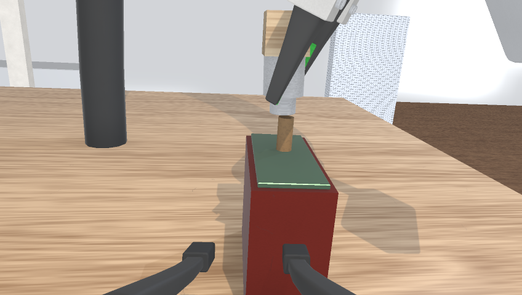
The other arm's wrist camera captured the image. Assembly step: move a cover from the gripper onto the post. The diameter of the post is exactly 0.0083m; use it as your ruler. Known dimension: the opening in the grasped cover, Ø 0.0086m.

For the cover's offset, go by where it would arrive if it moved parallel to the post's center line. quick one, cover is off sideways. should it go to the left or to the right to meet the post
to the right
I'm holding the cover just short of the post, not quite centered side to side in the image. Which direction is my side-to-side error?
Leftward.
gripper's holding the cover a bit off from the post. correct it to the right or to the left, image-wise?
to the right
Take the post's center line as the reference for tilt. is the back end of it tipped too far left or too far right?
left
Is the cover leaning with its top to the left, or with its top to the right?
Top to the left
